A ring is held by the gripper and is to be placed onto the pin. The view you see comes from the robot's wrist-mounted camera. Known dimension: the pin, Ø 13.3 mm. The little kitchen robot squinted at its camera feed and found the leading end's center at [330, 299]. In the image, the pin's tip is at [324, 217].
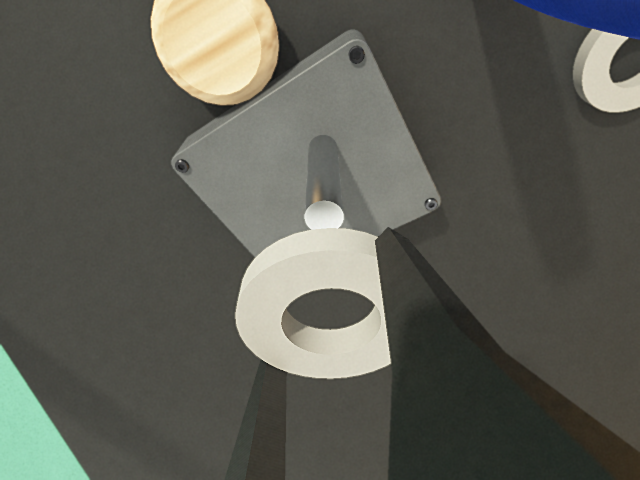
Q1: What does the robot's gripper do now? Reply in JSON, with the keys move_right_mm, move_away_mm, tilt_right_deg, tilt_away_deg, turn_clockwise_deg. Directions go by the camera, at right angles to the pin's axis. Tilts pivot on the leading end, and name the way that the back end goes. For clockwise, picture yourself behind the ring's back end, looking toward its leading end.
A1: {"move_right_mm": -1.3, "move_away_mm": -0.7, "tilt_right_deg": 0, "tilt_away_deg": 0, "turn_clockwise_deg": 0}
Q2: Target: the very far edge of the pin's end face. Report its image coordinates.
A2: [324, 233]
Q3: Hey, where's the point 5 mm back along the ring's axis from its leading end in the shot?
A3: [330, 313]
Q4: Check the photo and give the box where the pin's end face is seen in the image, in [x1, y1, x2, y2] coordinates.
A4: [304, 200, 343, 233]
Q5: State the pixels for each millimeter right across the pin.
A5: 2.9
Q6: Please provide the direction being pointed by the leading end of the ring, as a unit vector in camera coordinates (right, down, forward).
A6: [-0.01, -0.61, 0.80]
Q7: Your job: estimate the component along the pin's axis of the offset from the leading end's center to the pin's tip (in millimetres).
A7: 37.6 mm
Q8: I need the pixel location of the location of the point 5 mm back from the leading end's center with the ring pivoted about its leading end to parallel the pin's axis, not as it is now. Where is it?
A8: [330, 313]
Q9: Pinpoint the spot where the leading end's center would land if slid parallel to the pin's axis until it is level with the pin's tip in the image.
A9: [327, 218]
